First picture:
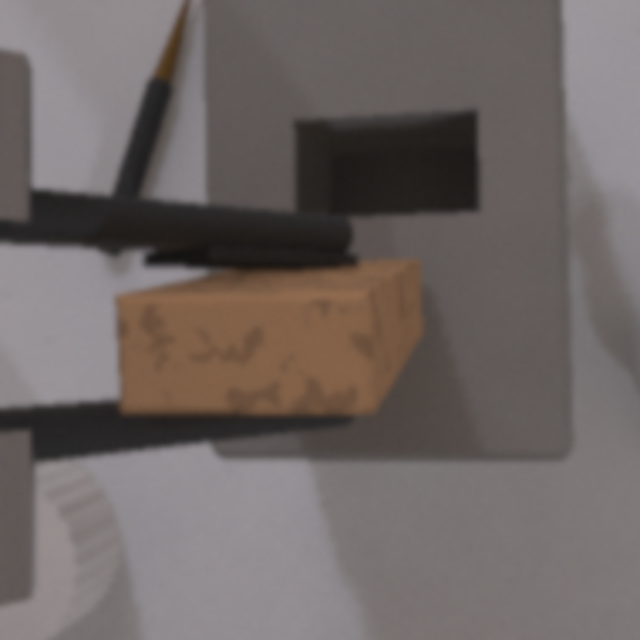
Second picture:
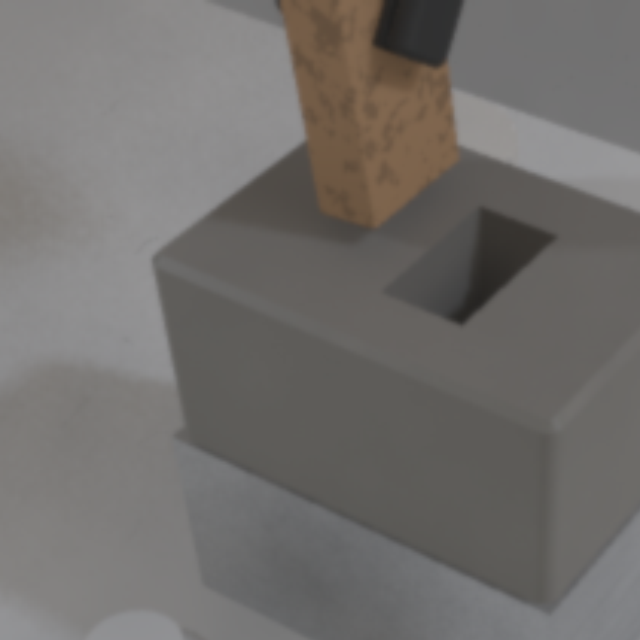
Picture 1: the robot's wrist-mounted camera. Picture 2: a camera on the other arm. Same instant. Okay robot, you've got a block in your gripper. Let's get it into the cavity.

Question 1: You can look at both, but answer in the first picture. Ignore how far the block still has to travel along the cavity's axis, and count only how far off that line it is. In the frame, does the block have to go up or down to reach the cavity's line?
It has to go up in the frame.
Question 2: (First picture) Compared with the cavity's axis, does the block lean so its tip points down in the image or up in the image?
Up
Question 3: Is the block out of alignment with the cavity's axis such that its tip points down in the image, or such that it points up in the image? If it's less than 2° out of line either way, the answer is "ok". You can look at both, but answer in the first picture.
Up
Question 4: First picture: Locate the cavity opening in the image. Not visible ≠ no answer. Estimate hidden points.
(385, 165)
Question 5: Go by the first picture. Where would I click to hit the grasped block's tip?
(342, 297)
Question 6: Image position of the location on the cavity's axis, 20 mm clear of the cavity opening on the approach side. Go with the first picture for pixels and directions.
(368, 142)
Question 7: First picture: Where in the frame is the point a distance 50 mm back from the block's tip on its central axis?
(270, 337)
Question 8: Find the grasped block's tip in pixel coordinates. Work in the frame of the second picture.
(391, 189)
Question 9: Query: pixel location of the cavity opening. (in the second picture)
(471, 263)
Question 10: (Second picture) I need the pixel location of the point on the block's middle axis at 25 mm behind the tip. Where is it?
(368, 41)
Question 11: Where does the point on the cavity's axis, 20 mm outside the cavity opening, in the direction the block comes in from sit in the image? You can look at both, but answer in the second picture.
(469, 151)
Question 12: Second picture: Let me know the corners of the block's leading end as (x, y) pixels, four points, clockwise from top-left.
(327, 215), (407, 151), (453, 164), (374, 229)
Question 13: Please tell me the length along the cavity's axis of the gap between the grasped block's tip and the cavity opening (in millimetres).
2.7 mm
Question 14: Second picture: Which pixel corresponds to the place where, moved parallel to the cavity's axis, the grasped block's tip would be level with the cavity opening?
(392, 203)
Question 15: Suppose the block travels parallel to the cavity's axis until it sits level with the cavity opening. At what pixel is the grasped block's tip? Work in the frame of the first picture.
(345, 297)
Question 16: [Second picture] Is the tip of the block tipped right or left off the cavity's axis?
Right
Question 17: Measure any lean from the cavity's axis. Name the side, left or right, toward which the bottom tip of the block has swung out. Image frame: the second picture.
right
